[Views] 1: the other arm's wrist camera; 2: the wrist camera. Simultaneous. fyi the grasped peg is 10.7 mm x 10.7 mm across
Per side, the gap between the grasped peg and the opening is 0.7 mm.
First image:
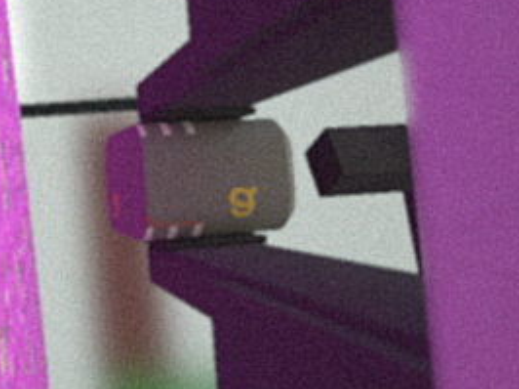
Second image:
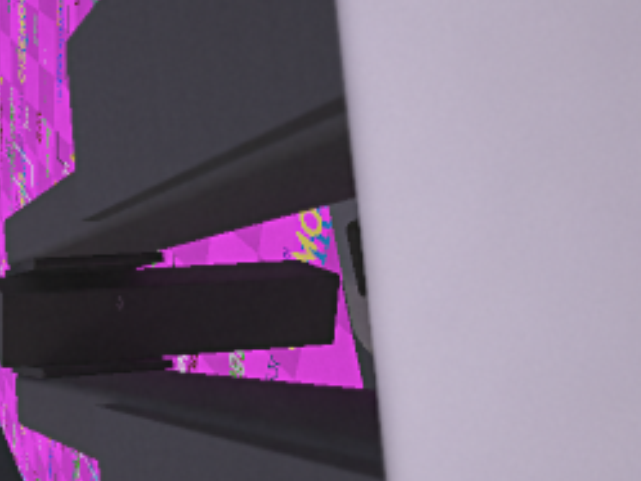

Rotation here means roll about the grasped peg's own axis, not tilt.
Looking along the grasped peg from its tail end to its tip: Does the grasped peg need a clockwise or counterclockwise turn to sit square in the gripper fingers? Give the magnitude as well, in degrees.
Counterclockwise, 18°

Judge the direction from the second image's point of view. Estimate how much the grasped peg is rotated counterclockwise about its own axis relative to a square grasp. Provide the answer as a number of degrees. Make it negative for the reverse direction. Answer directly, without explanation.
-18

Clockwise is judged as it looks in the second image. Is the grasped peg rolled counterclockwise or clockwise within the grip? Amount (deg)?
Clockwise, 18°

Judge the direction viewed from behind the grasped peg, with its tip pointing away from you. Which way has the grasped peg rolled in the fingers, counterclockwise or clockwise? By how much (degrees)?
Clockwise, 18°
